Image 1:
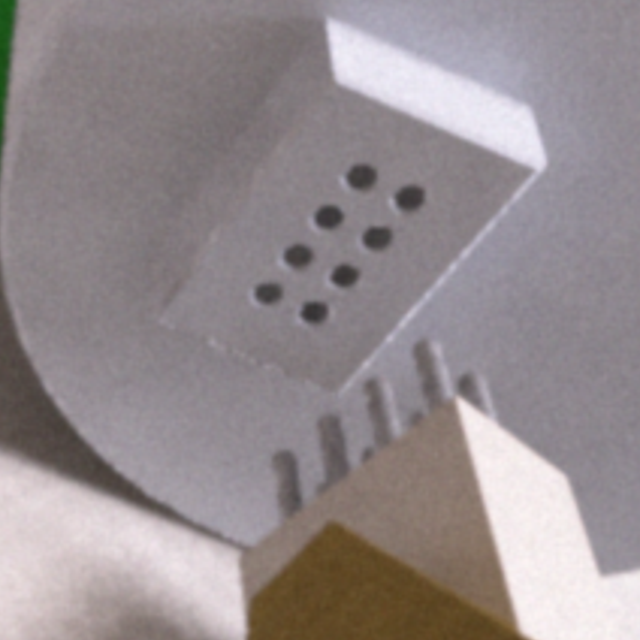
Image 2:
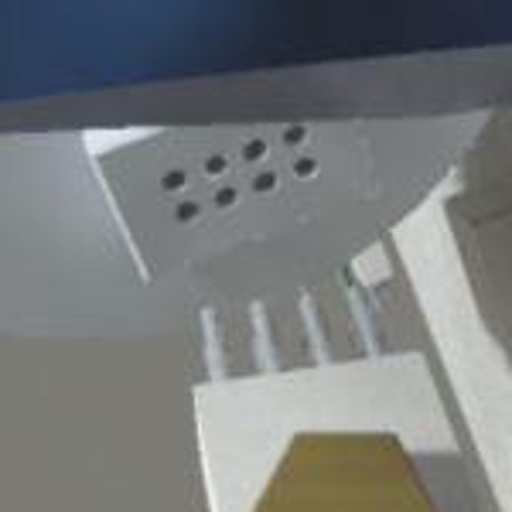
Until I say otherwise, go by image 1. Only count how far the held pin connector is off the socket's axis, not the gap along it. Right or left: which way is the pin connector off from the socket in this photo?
It's off to the right.
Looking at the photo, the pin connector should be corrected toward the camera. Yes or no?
No
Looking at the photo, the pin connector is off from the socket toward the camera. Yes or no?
Yes
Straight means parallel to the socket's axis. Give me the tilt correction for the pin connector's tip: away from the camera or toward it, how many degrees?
Toward the camera, 4.3°
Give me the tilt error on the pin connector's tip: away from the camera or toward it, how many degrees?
Away from the camera, 4.3°
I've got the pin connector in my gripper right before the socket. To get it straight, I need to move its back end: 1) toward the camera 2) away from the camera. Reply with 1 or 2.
2
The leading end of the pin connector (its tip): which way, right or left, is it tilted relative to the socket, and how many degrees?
Left, 2.3°
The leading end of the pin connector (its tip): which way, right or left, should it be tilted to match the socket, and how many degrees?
Right, 2.3°
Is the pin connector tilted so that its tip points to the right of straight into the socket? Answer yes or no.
no
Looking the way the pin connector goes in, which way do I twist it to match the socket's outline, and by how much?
Counterclockwise, 13.3°
